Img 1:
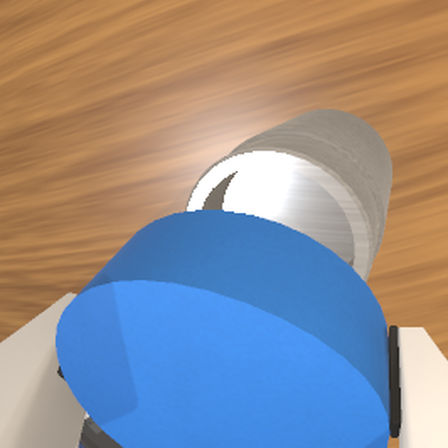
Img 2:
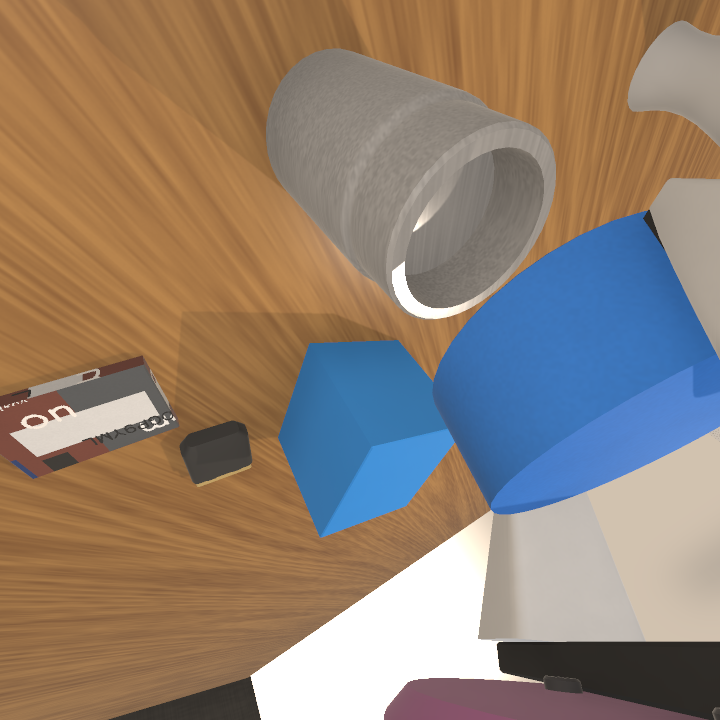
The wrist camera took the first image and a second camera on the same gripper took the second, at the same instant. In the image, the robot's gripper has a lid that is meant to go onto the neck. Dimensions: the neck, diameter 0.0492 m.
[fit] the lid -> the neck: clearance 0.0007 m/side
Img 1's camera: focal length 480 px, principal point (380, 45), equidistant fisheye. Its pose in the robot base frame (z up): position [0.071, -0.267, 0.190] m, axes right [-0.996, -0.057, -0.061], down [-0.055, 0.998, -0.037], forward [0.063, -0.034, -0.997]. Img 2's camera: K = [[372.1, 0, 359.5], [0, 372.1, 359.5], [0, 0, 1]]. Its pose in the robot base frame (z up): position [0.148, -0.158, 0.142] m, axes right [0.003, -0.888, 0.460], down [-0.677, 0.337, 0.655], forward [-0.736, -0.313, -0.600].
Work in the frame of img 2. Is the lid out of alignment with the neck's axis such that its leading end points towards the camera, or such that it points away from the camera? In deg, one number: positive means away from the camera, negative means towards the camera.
5

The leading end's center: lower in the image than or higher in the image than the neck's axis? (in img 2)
lower

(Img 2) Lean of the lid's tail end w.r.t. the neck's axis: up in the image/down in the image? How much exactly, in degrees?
down, 9 degrees
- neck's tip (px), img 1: (272, 244)
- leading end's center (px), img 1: (242, 332)
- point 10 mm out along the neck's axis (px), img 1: (260, 259)
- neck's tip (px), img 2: (475, 239)
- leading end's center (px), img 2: (561, 341)
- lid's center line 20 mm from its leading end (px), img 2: (640, 430)
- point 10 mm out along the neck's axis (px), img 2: (504, 259)
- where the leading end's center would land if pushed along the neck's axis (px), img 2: (455, 257)
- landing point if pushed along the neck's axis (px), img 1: (285, 265)

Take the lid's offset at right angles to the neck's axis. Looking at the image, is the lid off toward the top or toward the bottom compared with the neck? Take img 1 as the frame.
It's off toward the bottom of the image.
